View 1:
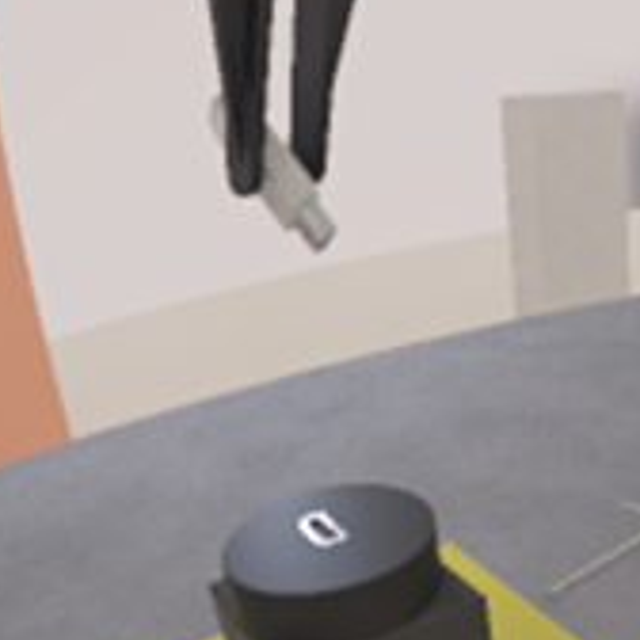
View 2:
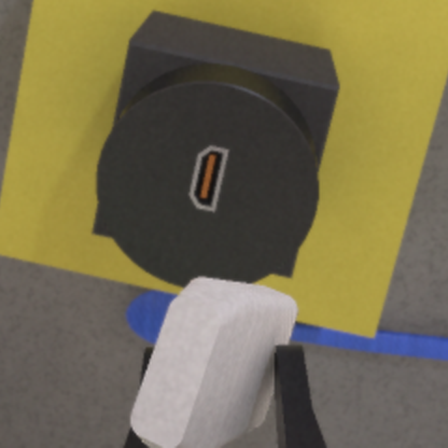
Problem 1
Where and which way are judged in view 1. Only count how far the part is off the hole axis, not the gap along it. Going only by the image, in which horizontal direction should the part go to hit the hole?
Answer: Leftward
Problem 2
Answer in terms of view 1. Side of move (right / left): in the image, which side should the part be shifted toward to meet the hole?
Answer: Left
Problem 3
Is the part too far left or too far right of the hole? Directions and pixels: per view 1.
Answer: right
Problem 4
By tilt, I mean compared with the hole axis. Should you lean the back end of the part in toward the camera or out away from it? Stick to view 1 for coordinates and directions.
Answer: toward
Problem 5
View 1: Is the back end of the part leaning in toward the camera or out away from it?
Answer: away
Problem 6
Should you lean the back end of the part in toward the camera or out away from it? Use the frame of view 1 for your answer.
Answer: toward
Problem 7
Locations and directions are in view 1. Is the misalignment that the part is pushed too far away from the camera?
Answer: Yes
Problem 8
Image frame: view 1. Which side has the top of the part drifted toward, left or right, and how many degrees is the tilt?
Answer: Left, 27°
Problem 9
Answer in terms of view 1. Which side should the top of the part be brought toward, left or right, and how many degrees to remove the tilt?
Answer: Right, 27°
